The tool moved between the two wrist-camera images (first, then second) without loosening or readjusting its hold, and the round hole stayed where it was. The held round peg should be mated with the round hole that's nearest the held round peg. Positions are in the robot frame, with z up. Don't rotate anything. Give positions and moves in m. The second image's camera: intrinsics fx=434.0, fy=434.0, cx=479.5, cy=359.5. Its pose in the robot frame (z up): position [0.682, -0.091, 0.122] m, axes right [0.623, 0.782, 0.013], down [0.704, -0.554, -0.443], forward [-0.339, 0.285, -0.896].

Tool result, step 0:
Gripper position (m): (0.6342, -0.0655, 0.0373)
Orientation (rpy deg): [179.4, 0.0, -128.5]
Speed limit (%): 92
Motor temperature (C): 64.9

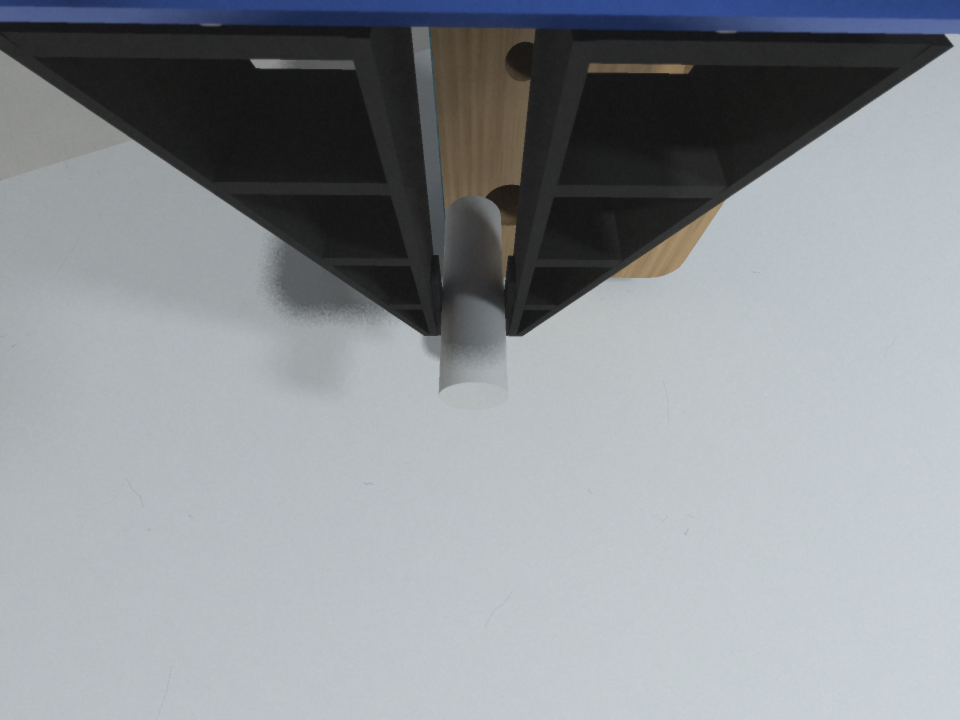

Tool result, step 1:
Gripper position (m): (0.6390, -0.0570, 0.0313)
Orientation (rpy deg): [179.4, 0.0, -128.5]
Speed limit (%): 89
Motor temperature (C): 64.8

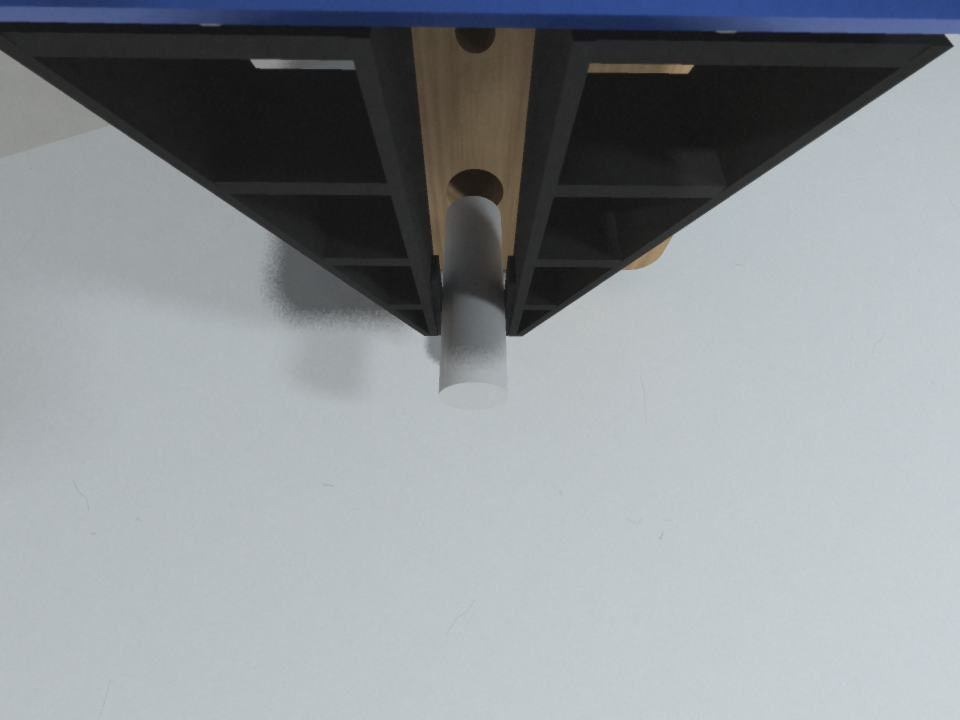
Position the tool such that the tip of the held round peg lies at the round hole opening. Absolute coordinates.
(0.6319, -0.0508, 0.0307)
